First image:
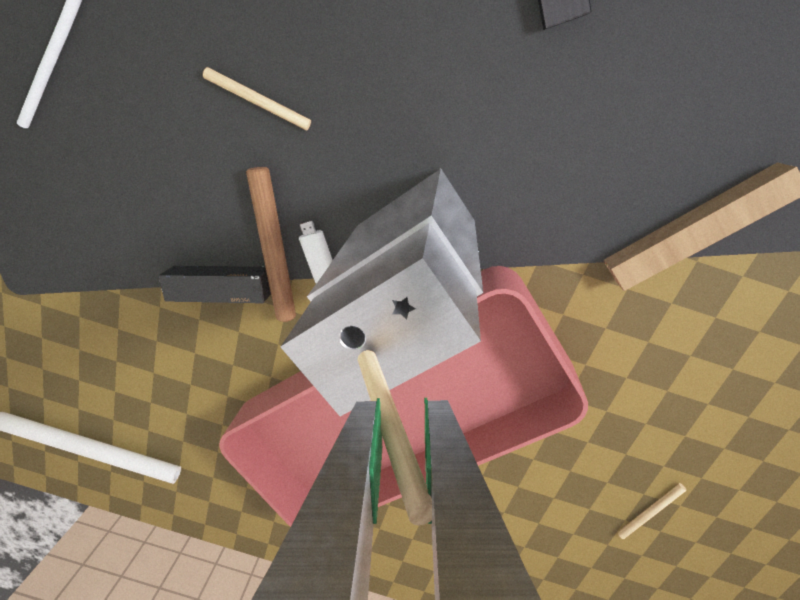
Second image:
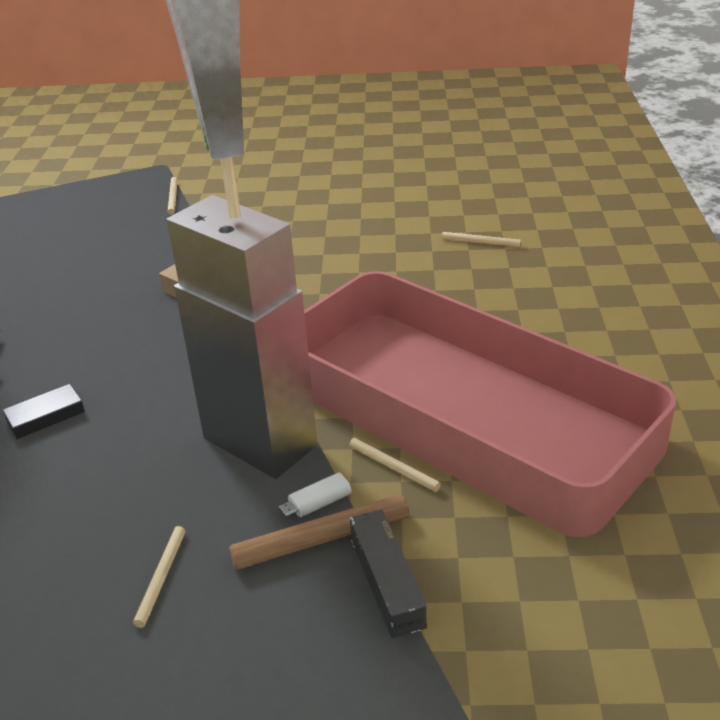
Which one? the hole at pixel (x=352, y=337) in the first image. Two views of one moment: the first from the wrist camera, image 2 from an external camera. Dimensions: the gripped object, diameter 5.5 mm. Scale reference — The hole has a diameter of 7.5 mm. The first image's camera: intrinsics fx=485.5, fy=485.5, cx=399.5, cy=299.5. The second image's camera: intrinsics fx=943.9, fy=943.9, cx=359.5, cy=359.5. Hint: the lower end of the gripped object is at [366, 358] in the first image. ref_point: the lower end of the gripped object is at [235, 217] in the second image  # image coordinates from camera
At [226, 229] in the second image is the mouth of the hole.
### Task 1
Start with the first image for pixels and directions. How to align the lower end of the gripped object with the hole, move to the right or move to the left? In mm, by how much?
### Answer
Left, 6.1 mm
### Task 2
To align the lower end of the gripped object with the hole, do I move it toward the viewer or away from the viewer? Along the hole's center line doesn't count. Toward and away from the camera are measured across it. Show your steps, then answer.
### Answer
The first image: leading end at [366, 358], hole at [352, 337]
The second image: leading end at [235, 217], hole at [226, 229]
Let g be the gap along the axis, d the offset away from the first image's camera, and s the offset to the right in the first image
s ≈ 6.1 mm
In the first image it looks 4.1 mm out along the axis: 0.51 g + 0.86 d - 0.04 s = 4.1
In the second image it looks 4.9 mm out along the axis: 0.88 g - 0.12 d + 0.46 s = 4.9
Solving: g = 2.8 mm, d = 3.4 mm
Final answer: Toward
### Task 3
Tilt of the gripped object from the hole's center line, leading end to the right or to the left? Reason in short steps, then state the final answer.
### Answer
Leading end at [366, 358]
50 mm back along its center line: [412, 485]
If it were straight, that would be at [324, 485]
The difference has a component of 82.7 px to the right
At about 4.86 px/mm, that's 82.7 / 4.86 = 17.0 mm
Its back end leans asin(17.0 / 50) = 20° that way, so its leading end points to the left
Final answer: Left
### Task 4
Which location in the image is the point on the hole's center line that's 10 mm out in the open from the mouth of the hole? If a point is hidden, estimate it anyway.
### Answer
[345, 354]
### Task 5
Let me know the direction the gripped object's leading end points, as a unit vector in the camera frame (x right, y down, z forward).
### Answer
[-0.25, -0.42, 0.87]
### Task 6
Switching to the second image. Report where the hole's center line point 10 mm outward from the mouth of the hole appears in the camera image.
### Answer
[223, 209]
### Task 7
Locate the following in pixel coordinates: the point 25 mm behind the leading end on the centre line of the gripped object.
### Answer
[227, 163]
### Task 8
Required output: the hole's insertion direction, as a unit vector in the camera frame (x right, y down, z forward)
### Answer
[0.05, 0.80, 0.60]
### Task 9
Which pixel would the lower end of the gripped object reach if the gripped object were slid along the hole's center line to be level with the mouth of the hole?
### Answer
[235, 222]
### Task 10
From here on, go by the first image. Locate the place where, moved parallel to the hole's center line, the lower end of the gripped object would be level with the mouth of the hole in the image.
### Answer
[368, 353]
